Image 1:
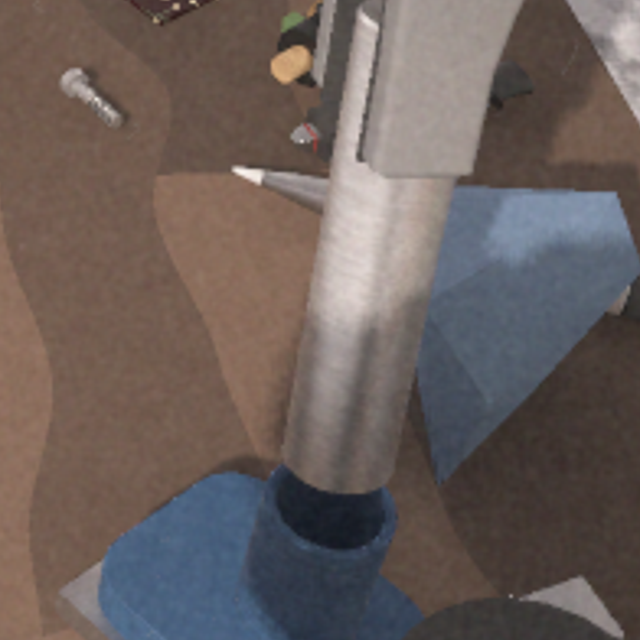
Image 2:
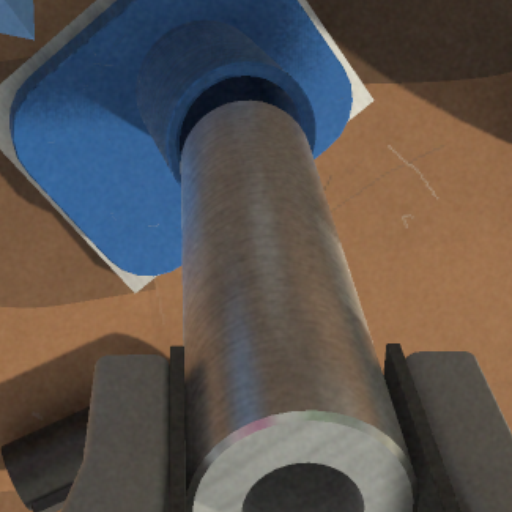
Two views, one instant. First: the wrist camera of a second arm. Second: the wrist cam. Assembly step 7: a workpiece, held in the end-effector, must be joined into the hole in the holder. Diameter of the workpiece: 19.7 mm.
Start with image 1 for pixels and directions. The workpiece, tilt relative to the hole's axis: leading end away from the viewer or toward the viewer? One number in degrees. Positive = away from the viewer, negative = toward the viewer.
-9.0
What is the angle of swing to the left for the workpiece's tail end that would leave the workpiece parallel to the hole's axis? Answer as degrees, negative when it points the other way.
-5.7
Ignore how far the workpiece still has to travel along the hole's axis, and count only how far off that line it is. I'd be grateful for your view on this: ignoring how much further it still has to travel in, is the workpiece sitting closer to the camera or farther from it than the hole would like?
farther
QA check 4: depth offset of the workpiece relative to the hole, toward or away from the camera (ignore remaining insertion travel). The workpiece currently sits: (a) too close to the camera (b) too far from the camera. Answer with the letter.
b
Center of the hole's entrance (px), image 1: [331, 503]
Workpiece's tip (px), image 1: [337, 459]
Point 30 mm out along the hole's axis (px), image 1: [369, 387]
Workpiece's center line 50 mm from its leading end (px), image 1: [384, 213]
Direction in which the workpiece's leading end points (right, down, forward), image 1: [-0.09, 0.87, 0.49]
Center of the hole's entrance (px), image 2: [242, 140]
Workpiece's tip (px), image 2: [246, 165]
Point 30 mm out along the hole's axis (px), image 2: [295, 207]
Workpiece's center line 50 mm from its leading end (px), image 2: [271, 320]
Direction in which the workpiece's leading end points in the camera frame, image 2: [-0.02, -0.52, 0.86]
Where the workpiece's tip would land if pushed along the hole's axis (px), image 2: [231, 145]
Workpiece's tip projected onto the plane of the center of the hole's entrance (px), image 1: [325, 495]
